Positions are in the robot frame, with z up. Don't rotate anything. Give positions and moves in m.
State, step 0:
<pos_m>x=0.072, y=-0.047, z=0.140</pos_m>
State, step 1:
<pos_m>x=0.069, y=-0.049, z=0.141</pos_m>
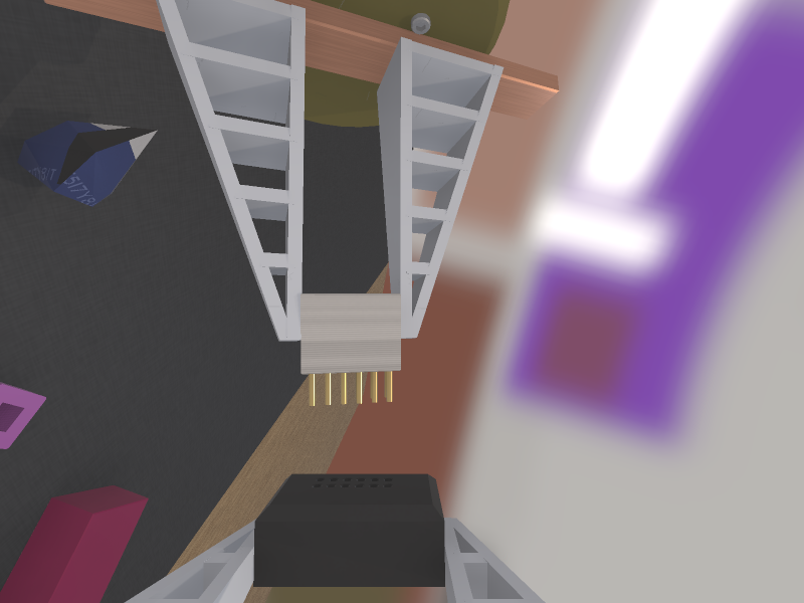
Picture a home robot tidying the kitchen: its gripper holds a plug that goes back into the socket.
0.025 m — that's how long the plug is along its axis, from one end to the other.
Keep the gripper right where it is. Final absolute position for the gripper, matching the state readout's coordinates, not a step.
x=0.069, y=-0.049, z=0.141
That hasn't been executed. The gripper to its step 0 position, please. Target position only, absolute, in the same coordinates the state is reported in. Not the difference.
x=0.072, y=-0.047, z=0.140
